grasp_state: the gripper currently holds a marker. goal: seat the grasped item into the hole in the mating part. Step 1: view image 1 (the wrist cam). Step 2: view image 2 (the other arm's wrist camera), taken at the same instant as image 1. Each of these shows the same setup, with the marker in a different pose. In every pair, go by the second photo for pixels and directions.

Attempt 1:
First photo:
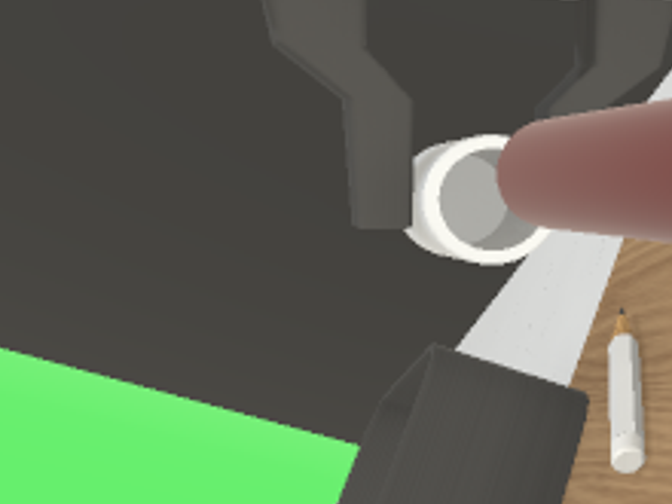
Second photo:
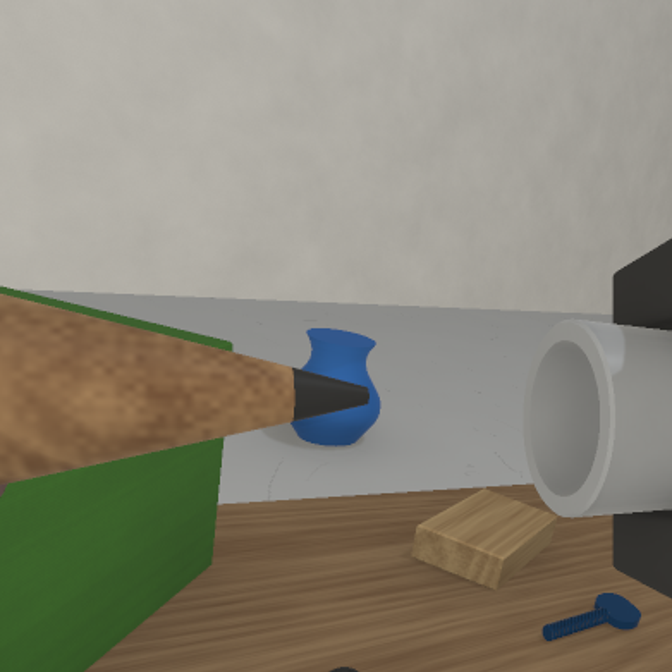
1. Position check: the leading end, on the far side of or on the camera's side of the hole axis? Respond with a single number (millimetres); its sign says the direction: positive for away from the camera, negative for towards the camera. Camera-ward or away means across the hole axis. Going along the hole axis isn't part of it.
-4

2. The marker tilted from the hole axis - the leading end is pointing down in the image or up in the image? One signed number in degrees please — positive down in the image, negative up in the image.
-1

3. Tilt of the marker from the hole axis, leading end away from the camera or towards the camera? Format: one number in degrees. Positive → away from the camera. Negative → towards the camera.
-1
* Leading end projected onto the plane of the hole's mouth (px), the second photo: [577, 402]

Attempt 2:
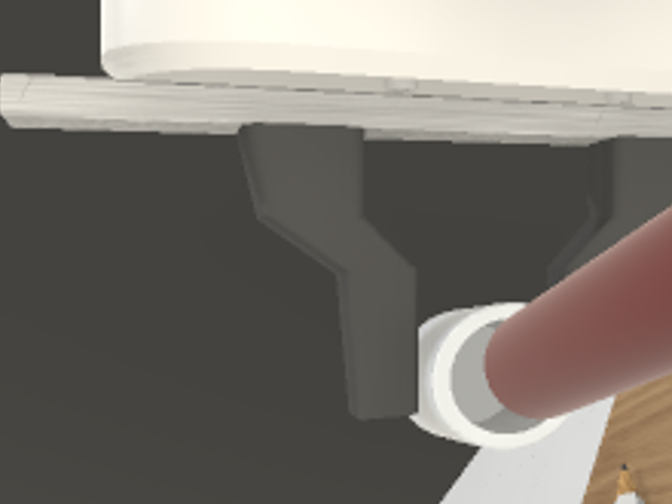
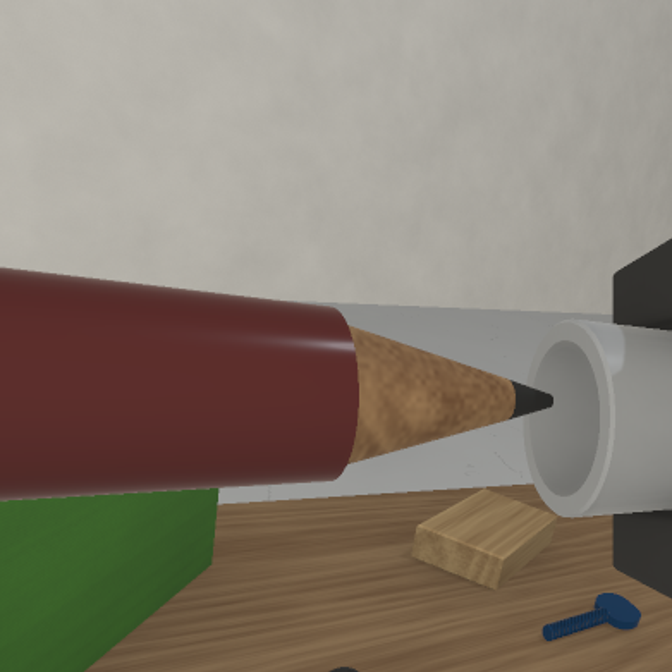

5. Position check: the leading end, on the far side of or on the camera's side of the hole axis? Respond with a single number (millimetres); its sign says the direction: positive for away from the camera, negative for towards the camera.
1

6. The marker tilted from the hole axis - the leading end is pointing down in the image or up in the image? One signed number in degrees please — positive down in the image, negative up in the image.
0

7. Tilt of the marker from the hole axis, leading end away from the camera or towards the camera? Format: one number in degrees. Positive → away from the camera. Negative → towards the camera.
9
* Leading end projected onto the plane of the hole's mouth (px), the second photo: [556, 401]

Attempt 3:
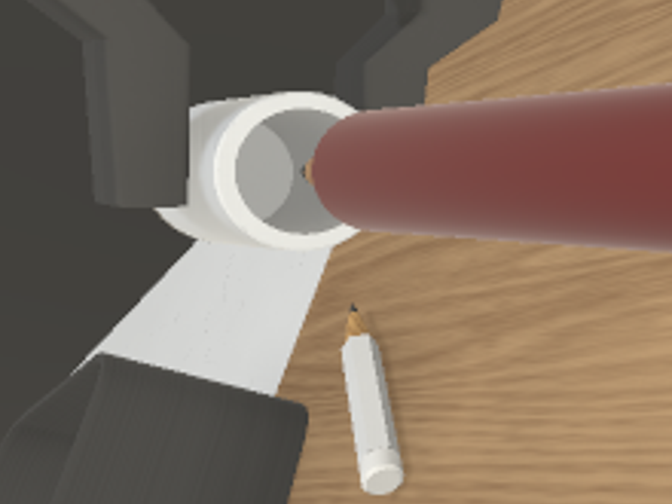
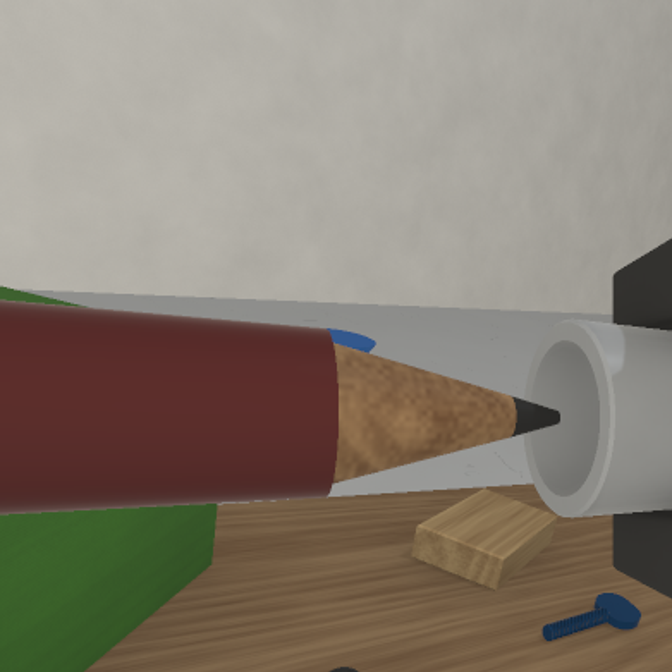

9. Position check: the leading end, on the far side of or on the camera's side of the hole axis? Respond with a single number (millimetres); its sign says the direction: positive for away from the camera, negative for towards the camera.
0

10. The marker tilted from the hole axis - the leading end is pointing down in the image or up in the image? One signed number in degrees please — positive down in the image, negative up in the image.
0

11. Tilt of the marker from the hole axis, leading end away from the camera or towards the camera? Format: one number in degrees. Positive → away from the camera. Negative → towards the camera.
0
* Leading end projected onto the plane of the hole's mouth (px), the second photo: [561, 417]
